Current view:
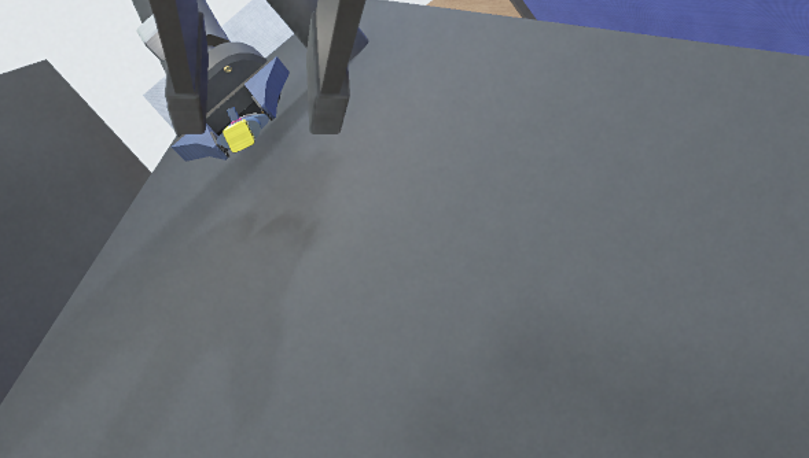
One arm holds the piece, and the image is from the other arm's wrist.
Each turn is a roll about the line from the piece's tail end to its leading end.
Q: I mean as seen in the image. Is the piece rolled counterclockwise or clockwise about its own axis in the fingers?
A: Clockwise
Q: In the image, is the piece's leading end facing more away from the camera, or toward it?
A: Toward
